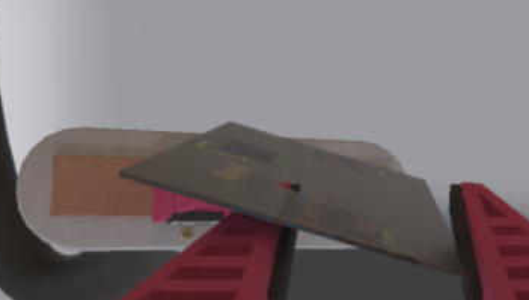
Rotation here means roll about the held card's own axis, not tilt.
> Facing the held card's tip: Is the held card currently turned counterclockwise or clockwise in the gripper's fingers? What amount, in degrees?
17.0° counterclockwise

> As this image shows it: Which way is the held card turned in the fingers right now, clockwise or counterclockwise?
clockwise

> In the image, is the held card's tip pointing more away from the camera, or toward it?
away

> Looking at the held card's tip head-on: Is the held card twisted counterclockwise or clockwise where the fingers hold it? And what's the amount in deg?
17.0° counterclockwise

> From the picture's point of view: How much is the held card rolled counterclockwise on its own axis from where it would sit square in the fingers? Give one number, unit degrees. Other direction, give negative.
-17.0
